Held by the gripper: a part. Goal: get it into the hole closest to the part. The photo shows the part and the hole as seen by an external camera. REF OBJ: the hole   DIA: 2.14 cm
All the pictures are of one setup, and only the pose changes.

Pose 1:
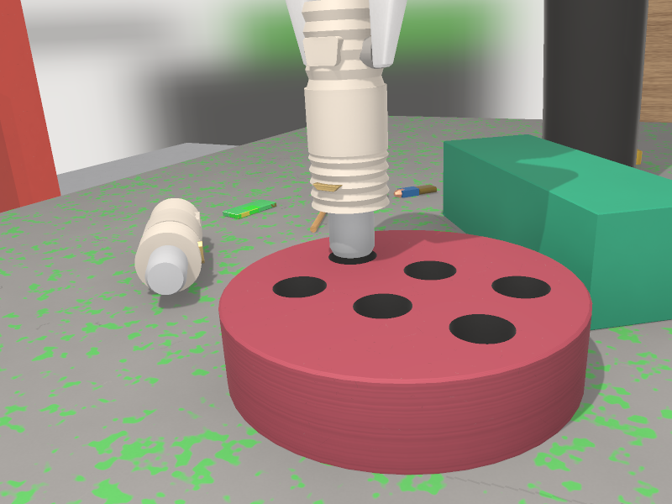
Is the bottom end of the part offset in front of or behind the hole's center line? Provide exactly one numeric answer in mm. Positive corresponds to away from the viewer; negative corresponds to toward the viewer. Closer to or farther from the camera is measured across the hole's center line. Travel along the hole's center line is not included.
0.0
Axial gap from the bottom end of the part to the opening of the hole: 2.1 mm

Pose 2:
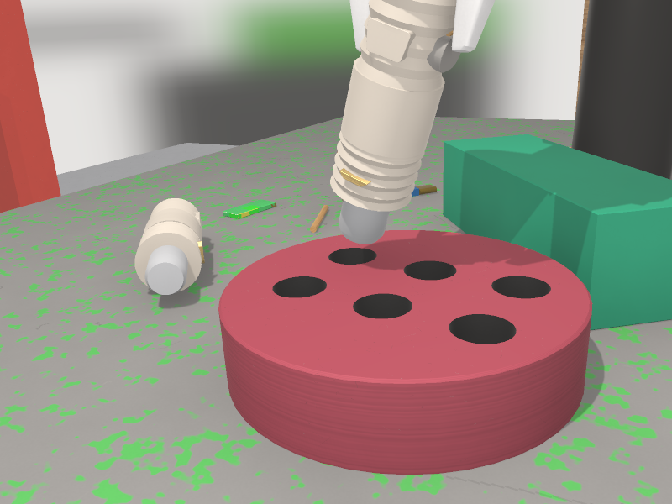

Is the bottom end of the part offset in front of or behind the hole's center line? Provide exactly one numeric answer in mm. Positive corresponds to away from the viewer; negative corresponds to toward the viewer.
-6.2
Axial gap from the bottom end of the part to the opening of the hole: 12.9 mm

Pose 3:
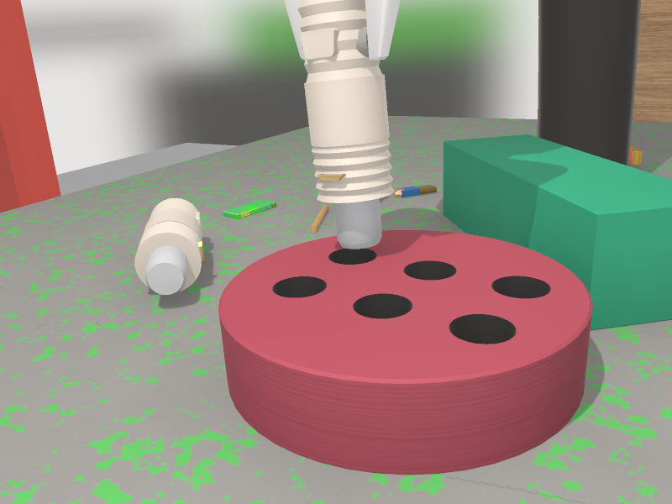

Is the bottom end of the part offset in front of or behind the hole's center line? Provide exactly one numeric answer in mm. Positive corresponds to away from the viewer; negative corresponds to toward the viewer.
+2.7
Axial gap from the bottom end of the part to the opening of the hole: 4.7 mm
